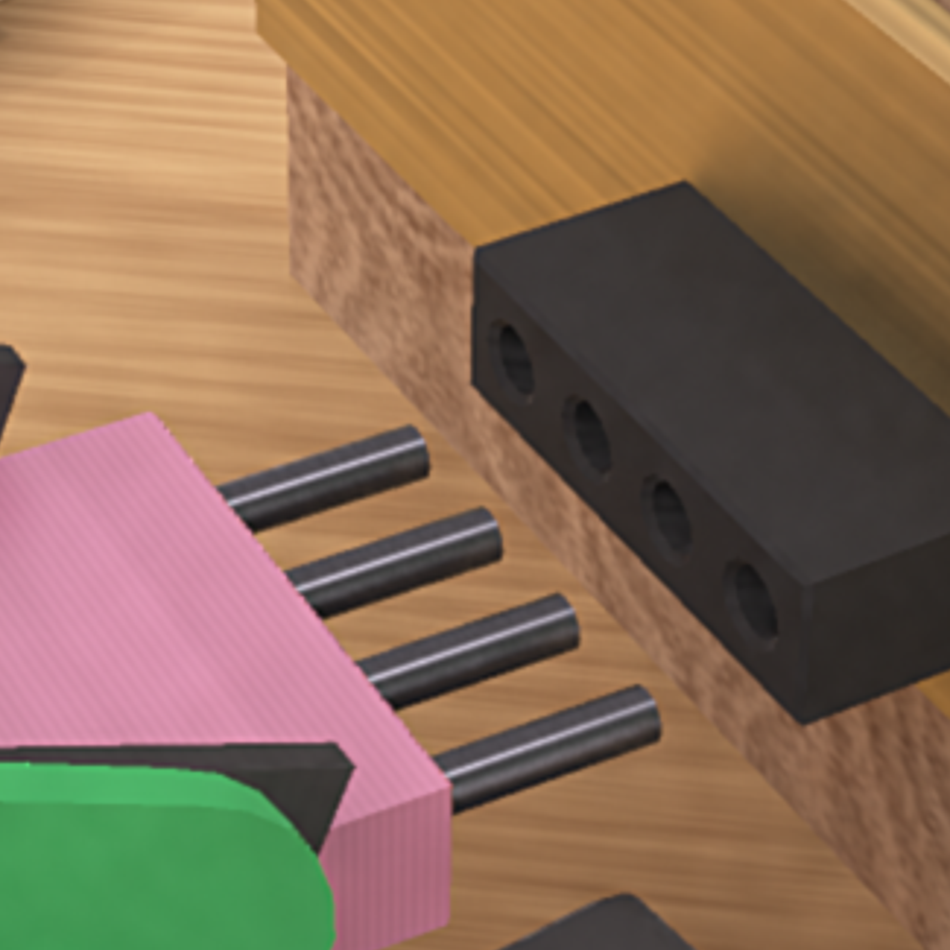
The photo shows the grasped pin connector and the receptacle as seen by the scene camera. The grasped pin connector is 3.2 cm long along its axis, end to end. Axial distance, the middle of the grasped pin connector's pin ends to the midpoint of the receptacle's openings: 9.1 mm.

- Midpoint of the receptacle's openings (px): [625, 479]
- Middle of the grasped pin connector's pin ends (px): [526, 577]
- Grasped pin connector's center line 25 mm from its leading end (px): [87, 725]
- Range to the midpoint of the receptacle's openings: 22.2 cm
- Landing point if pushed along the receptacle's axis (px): [675, 524]
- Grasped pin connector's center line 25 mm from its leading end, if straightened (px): [92, 732]

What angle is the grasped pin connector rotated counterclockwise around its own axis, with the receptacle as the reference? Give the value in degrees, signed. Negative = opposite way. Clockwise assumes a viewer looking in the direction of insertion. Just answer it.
0

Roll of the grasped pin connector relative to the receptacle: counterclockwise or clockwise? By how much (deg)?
0 degrees

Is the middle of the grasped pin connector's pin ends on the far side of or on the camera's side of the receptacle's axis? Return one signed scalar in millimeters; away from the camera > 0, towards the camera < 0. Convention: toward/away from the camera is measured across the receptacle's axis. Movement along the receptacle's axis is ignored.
-3.8

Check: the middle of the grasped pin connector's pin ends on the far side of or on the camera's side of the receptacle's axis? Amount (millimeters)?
Camera's side, 3.8 mm

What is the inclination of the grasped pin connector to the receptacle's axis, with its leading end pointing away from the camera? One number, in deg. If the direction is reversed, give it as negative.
-1
